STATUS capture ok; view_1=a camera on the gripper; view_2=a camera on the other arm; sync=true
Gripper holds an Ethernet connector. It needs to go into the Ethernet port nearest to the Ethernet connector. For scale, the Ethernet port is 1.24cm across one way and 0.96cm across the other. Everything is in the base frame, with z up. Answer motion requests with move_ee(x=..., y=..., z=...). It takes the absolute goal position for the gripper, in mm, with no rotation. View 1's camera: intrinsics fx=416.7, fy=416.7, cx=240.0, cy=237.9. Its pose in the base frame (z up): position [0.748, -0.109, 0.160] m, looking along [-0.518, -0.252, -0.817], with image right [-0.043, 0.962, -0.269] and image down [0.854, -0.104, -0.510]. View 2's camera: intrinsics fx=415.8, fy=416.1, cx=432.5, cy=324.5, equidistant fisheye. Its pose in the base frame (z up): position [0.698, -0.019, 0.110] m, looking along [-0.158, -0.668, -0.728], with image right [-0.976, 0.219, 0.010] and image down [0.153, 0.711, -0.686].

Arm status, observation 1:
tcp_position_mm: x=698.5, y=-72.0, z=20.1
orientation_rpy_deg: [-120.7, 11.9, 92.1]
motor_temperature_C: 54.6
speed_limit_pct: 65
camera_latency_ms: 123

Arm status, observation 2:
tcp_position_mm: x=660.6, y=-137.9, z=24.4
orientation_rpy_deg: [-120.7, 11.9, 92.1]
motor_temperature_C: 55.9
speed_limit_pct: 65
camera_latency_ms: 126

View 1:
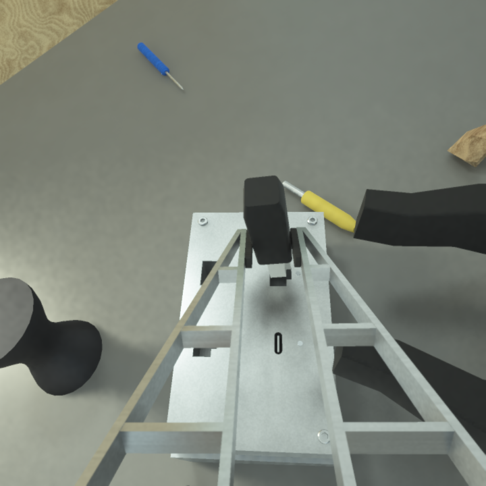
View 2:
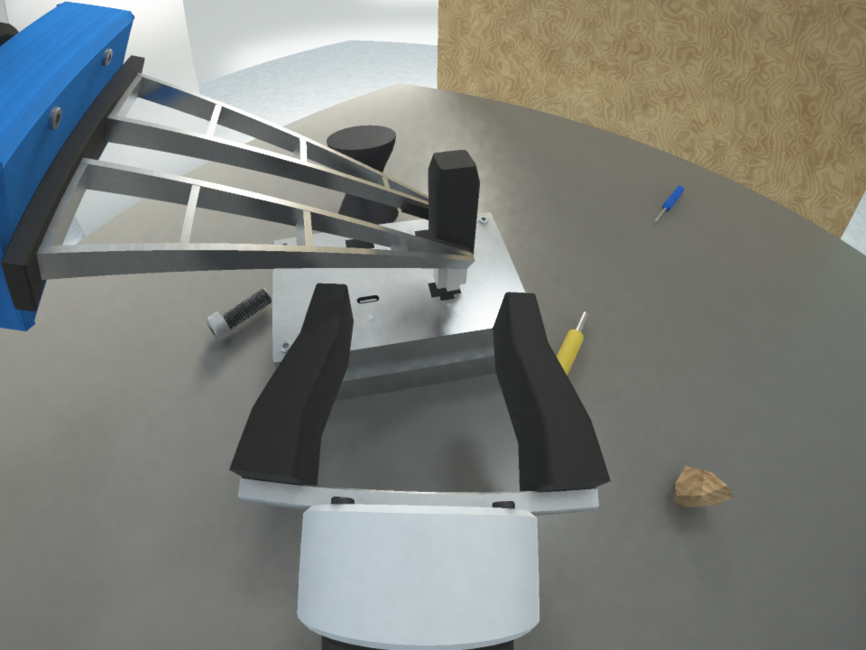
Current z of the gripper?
24.4 mm
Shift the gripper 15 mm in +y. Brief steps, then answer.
Now at x=660.6, y=-137.9, z=24.4
Move by x=0.0, y=15.0, z=0.0
x: 660.6 + 0.0 = 660.6
y: -137.9 + 15.0 = -122.9
z: 24.4 + 0.0 = 24.4
Answer: move_ee(x=660.6, y=-122.9, z=24.4)
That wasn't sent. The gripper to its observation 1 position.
move_ee(x=698.5, y=-72.0, z=20.1)
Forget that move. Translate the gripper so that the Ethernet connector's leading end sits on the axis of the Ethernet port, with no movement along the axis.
move_ee(x=662.3, y=-137.9, z=24.4)
